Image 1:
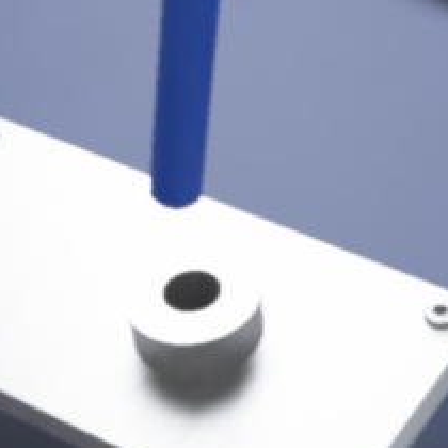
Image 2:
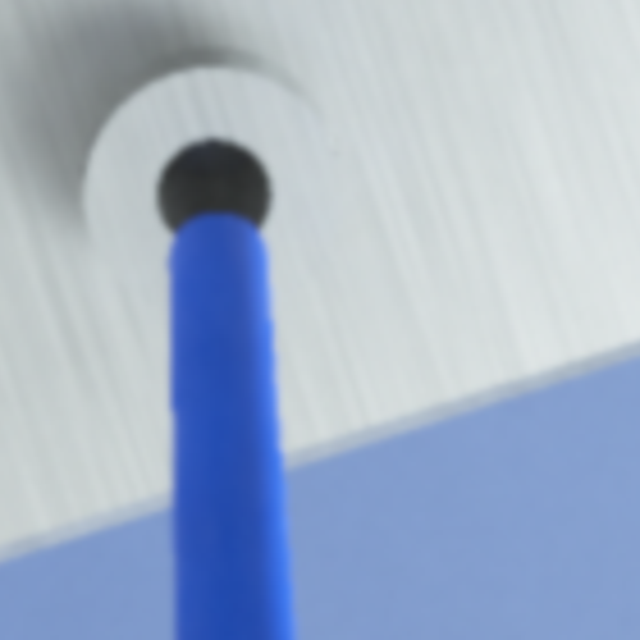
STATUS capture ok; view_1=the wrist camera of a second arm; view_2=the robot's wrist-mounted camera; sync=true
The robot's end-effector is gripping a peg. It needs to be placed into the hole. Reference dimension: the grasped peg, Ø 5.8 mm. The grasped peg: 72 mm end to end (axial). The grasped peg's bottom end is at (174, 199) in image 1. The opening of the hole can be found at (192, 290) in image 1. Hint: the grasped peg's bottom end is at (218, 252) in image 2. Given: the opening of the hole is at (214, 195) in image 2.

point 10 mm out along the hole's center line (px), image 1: (181, 228)
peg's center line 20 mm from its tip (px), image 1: (188, 35)
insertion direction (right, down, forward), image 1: [0.07, 0.68, 0.73]
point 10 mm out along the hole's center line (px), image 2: (217, 235)
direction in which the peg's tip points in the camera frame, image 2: [0.00, -0.38, 0.93]
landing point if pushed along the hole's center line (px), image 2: (213, 193)
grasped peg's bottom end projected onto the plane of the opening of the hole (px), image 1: (191, 291)
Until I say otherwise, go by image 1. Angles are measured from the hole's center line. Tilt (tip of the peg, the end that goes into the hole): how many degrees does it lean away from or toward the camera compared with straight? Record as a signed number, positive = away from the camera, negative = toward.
-7°
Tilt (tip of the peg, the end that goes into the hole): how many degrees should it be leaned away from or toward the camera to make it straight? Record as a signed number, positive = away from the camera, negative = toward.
7°
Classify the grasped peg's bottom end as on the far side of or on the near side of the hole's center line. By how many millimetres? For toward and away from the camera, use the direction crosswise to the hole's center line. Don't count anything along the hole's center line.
near side, 0.1 mm
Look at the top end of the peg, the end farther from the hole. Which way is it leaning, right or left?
Right
